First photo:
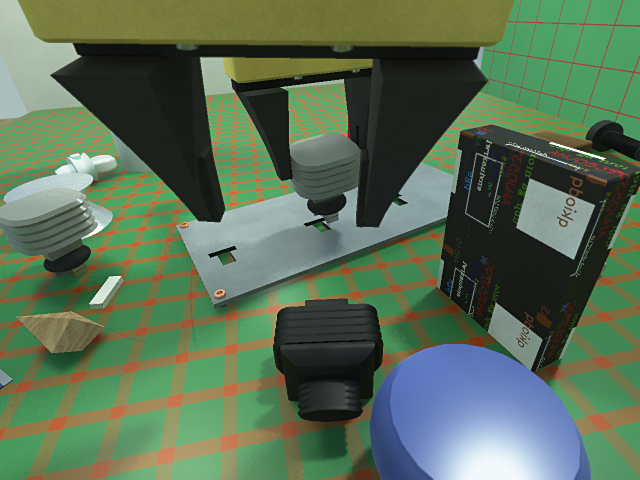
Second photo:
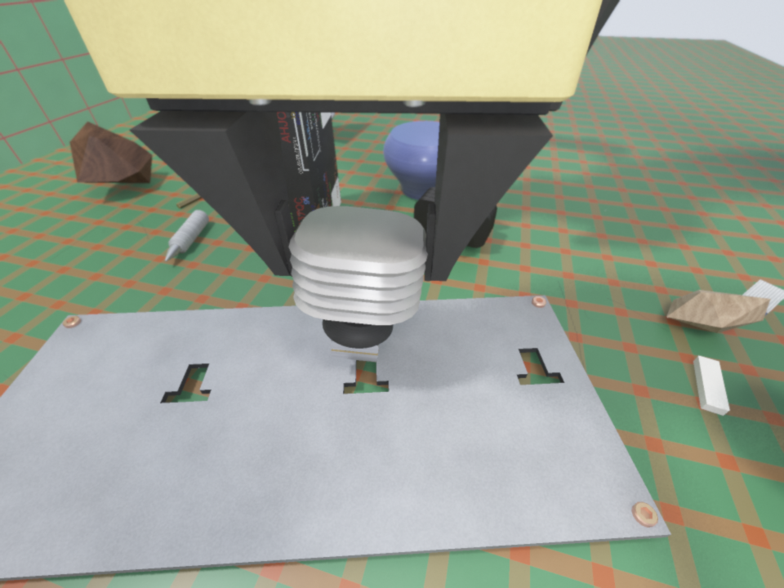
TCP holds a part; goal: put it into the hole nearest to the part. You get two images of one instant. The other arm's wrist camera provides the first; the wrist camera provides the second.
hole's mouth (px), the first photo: [320, 225]
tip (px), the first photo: [328, 215]
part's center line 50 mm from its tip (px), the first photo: [322, 151]
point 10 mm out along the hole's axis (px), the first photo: [319, 213]
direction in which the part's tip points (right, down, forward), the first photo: [0.08, 0.76, 0.65]
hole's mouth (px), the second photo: [366, 373]
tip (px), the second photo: [357, 344]
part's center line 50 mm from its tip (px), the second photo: [361, 237]
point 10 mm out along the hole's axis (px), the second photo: [364, 359]
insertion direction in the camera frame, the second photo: [0.01, 0.73, 0.68]
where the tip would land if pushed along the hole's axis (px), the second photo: [358, 360]
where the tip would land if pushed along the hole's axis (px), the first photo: [328, 228]
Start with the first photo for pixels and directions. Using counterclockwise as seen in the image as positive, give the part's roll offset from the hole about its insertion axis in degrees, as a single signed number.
-6
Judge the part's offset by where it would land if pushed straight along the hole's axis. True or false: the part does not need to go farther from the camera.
False
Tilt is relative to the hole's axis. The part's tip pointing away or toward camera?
away
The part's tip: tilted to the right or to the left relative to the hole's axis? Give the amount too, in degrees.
right, 2 deg
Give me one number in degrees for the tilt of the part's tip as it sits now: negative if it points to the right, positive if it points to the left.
-2°
